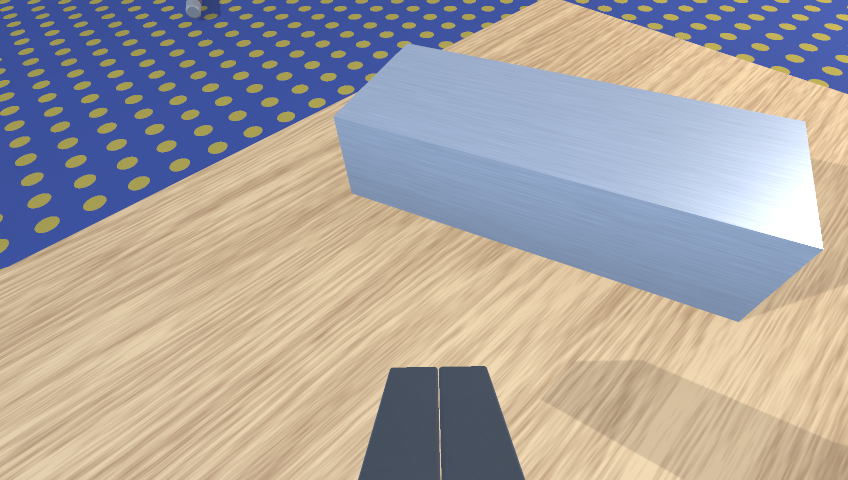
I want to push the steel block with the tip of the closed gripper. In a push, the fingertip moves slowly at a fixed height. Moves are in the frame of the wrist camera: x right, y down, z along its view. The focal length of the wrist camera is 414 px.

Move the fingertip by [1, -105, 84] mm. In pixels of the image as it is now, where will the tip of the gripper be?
[435, 62]

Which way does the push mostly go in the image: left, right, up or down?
up

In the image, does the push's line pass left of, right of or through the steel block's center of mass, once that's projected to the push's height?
Left of it

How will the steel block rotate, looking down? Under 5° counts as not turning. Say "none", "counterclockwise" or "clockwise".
clockwise
